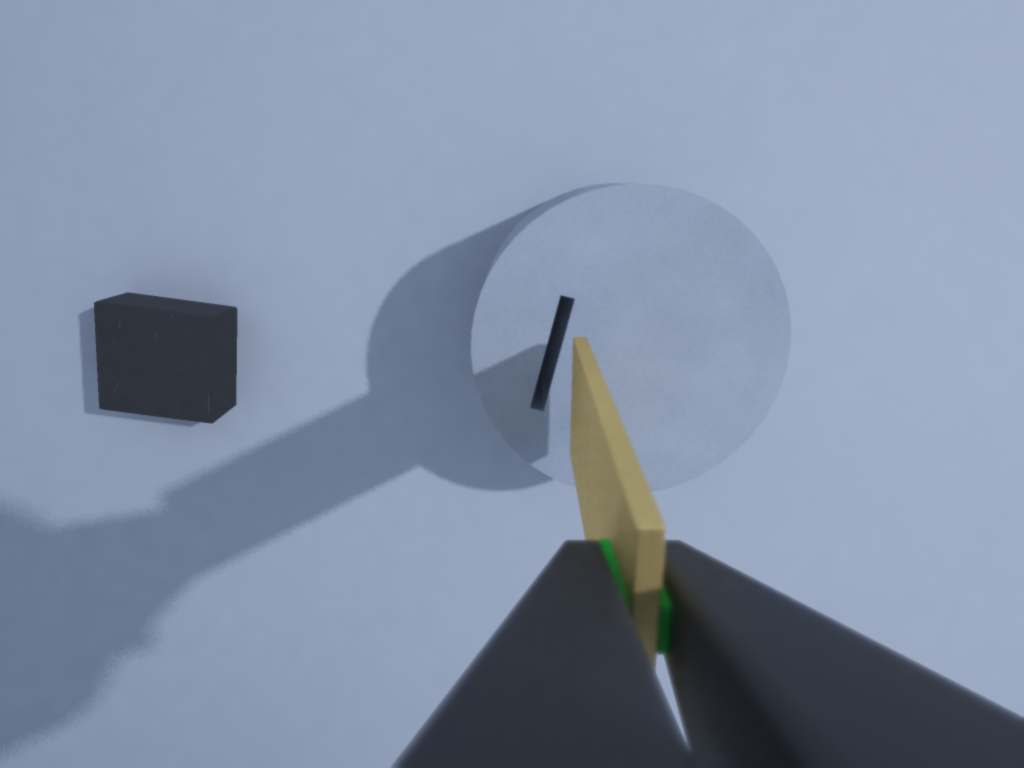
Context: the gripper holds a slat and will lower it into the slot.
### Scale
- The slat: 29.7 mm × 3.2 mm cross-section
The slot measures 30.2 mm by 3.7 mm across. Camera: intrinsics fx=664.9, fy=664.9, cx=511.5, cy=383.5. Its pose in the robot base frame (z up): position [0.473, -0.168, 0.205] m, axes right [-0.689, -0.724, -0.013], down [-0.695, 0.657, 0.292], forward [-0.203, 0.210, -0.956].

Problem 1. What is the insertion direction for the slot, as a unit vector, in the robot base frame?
[0.00, 0.00, -1.00]

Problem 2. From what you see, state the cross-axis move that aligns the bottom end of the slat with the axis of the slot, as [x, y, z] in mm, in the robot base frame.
[10.0, -1.2, 0.0]

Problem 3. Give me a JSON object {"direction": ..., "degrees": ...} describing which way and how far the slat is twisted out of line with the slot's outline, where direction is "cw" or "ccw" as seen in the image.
{"direction": "ccw", "degrees": 14}

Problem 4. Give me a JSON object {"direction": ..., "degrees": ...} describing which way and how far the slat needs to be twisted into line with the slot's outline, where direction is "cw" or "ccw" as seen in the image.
{"direction": "cw", "degrees": 14}

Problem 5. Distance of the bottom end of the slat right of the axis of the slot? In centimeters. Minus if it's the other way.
0.39

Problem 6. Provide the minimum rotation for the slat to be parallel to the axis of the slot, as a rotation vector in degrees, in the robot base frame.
[0, 0, 0]

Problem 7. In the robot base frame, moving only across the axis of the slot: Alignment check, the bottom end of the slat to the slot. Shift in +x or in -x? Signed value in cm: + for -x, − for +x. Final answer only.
-1.00

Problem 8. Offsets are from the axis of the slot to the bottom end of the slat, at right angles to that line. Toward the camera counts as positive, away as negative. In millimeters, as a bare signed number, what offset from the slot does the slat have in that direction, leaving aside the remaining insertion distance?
-9.3
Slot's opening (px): (551, 354)
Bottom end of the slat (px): (577, 396)
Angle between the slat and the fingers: 3°
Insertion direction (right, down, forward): [0.01, -0.29, 0.96]
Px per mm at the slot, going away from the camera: 3.8

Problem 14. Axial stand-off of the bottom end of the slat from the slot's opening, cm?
Hard to tell when looking along the axis: probably 0.20 to 2.00 cm. A look from the side would help.
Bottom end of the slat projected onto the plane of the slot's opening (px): (574, 385)
